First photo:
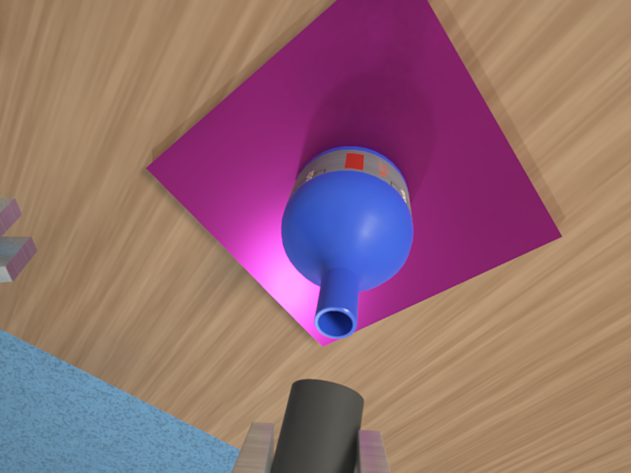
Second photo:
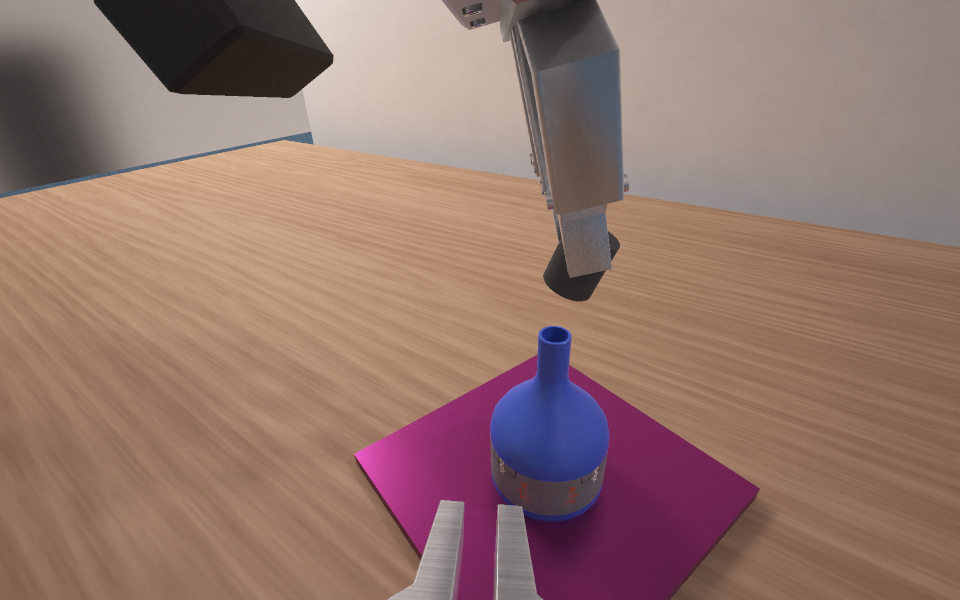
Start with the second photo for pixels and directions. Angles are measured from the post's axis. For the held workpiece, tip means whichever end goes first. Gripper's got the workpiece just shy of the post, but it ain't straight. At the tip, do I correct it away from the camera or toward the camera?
Toward

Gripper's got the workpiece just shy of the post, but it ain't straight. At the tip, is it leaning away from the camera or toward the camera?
Away

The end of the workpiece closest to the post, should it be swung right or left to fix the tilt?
It should be swung right.

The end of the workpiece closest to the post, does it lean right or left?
It leans left.

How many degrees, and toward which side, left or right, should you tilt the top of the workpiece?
20.8 degrees, left

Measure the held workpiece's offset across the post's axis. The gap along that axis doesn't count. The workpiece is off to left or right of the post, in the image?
Right

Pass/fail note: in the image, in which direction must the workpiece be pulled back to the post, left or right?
Left
